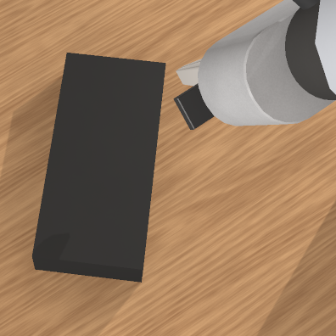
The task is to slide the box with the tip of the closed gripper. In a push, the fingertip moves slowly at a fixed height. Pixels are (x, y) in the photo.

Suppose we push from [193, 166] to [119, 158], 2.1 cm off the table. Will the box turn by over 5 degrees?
No.
